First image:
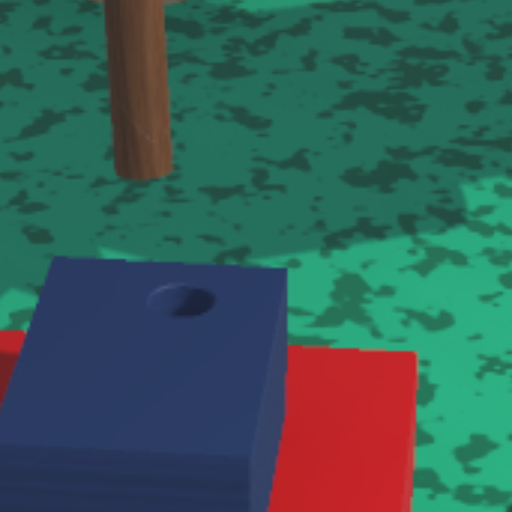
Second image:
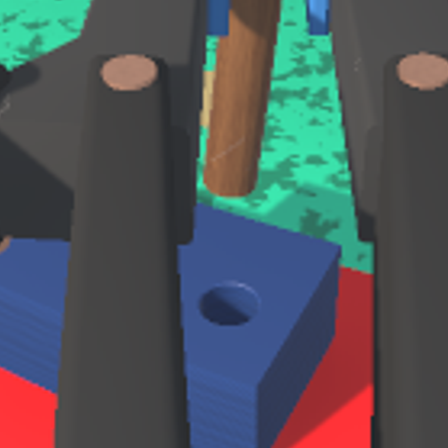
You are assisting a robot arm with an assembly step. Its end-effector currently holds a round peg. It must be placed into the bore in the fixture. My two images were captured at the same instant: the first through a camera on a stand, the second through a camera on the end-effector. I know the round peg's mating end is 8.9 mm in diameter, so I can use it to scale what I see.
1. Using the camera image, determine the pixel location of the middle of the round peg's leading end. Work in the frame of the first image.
[143, 169]
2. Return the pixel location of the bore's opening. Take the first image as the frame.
[181, 300]
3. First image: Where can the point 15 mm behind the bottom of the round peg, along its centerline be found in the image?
[138, 76]
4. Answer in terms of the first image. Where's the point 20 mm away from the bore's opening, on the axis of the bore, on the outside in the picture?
[179, 188]
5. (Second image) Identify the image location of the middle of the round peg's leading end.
[229, 181]
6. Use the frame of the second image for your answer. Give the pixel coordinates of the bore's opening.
[229, 303]
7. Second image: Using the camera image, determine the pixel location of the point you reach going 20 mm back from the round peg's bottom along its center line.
[242, 83]
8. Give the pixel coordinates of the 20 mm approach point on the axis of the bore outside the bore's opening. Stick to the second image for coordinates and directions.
[228, 221]
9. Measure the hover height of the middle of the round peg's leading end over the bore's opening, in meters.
0.024
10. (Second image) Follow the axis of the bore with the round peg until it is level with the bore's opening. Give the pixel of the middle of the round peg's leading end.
[231, 281]
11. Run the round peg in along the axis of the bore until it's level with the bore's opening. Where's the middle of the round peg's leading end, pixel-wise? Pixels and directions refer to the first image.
[147, 305]
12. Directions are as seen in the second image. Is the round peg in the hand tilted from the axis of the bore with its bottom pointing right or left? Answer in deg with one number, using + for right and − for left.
-6
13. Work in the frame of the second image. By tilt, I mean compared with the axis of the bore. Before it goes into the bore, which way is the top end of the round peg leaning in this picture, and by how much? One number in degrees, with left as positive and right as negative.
-6°
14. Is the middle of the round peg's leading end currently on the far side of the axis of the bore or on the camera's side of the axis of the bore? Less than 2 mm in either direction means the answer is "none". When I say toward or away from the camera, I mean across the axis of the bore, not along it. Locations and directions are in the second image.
far side
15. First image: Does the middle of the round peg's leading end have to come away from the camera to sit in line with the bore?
yes
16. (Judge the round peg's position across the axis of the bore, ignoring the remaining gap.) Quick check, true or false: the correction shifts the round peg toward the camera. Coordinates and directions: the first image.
False
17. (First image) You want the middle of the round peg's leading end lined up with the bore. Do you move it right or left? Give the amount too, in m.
0.005 m right
